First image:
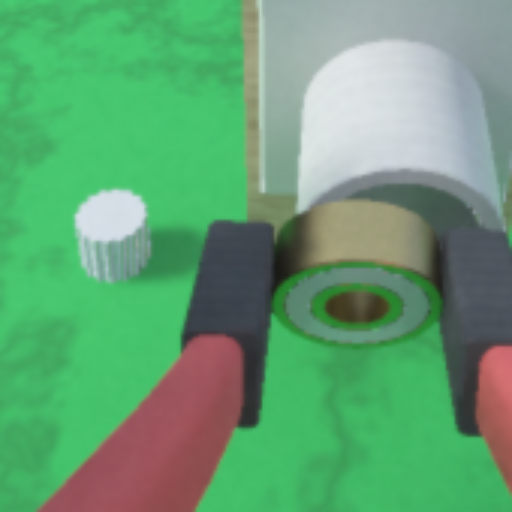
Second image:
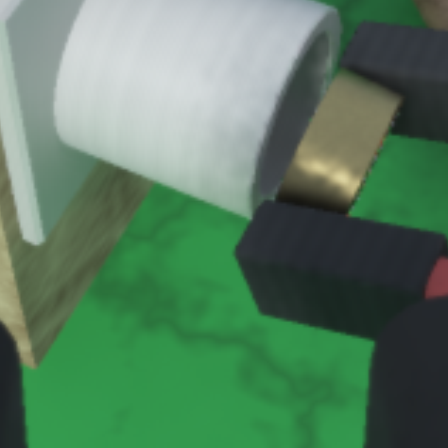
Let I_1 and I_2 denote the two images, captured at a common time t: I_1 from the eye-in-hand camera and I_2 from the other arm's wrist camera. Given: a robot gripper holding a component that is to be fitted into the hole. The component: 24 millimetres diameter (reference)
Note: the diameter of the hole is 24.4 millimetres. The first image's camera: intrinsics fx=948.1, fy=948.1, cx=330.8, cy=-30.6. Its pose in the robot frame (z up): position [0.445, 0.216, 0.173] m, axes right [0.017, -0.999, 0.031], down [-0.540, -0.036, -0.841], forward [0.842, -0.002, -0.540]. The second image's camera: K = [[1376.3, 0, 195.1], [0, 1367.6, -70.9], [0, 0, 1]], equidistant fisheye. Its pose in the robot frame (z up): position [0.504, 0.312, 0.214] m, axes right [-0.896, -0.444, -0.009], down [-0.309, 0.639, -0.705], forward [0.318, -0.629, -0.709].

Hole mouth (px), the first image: (400, 243)
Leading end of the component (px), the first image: (356, 248)
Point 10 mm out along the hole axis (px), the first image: (403, 299)
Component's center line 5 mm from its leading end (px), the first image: (357, 280)
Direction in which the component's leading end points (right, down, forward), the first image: [0.02, -0.66, 0.75]
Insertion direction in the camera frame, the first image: [0.02, -0.54, 0.84]
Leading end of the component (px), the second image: (304, 148)
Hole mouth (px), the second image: (298, 115)
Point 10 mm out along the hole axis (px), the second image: (365, 140)
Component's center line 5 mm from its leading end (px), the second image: (338, 164)
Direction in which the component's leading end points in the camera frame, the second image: [-0.89, -0.41, 0.20]
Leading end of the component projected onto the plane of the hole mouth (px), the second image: (279, 138)
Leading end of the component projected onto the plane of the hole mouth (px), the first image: (356, 229)

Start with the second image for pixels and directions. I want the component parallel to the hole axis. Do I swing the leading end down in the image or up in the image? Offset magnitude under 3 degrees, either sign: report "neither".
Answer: Down

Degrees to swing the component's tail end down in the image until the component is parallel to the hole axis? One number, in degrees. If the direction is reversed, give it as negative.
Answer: -5

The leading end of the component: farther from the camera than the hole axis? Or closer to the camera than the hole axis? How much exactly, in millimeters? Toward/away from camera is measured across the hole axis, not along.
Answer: Closer, 6.2 mm

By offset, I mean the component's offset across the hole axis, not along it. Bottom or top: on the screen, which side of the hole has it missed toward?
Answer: bottom

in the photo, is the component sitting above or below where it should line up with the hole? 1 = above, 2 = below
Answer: 2

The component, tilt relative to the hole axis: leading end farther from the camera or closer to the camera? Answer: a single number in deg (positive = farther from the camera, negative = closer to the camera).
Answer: -7

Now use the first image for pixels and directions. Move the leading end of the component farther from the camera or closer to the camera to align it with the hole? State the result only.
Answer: Farther

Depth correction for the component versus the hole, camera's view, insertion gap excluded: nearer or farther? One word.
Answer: farther
